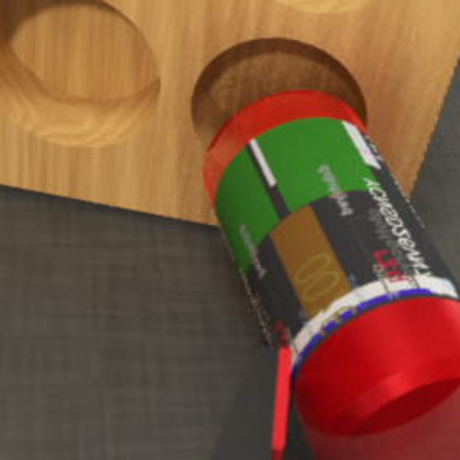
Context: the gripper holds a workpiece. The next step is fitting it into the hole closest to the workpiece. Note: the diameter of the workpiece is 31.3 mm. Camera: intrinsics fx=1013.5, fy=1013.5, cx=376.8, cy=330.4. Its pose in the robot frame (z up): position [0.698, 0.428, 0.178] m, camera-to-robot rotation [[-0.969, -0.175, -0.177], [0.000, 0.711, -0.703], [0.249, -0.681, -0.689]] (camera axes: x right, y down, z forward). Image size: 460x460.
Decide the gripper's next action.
Tilt the workpiece's back end 21.6 degrees left, pivoting on its leading end. Shift the workpiece 1.4 mm left and 4.0 mm toward the camera. Then guide it straight in.

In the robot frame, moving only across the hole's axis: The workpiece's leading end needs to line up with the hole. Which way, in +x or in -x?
+x

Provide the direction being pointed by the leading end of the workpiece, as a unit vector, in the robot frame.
[0.37, -0.93, -0.02]

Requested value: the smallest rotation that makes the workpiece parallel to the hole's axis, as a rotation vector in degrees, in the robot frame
[-1, 0, -22]

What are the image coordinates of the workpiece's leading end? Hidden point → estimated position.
(282, 156)

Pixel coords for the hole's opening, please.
(279, 117)

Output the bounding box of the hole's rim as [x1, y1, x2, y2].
[190, 38, 366, 187]

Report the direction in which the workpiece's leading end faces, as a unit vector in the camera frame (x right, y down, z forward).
[-0.36, -0.71, 0.60]

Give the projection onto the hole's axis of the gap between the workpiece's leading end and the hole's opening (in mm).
6.5 mm

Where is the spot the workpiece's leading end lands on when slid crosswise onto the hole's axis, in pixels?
(276, 137)

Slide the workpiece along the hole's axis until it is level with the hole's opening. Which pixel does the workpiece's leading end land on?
(284, 136)

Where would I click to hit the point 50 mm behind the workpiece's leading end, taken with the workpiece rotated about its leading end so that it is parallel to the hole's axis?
(260, 351)
